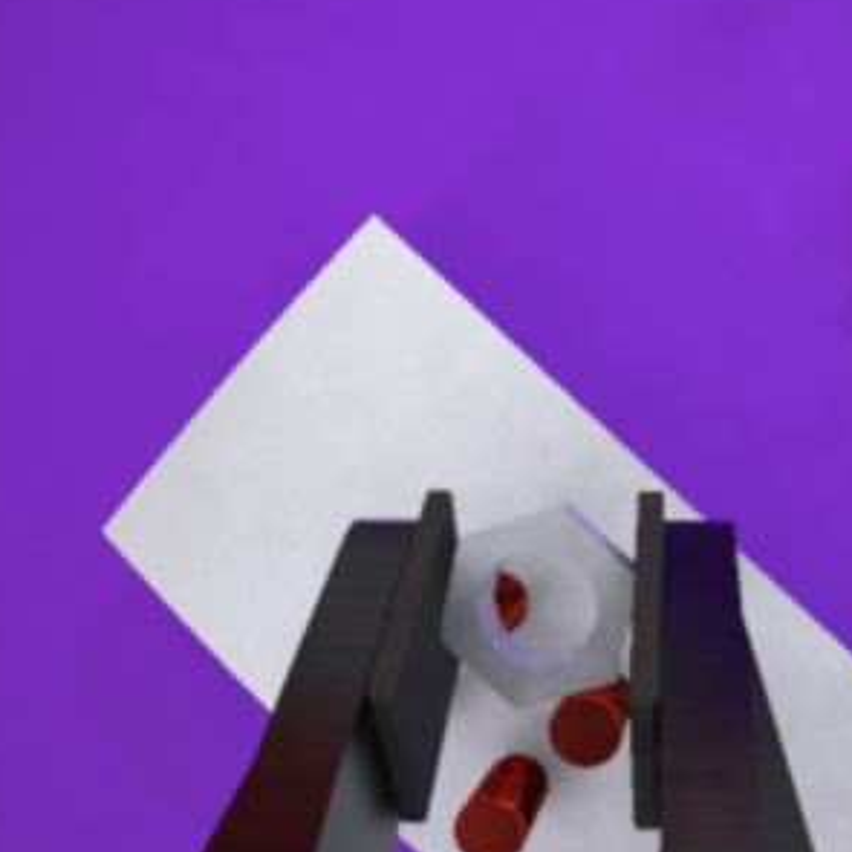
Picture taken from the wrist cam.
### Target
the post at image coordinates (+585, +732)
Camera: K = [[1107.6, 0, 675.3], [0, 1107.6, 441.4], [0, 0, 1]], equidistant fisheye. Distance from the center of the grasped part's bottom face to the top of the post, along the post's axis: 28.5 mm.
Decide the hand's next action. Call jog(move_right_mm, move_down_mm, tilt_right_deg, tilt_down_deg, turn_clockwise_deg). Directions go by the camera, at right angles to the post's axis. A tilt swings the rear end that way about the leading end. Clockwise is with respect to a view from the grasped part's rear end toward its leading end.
jog(0.5, 16.0, 0, -3, 0)
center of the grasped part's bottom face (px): [548, 597]
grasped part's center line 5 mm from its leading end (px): [540, 606]
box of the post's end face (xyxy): [548, 696, 622, 768]
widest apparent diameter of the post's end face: 75 px
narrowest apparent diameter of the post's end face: 72 px
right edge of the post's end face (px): [623, 732]
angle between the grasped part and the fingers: 33 degrees
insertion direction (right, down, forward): [0.00, 0.07, 1.00]
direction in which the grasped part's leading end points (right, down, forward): [0.00, 0.02, 1.00]
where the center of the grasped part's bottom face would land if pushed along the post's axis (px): [580, 577]
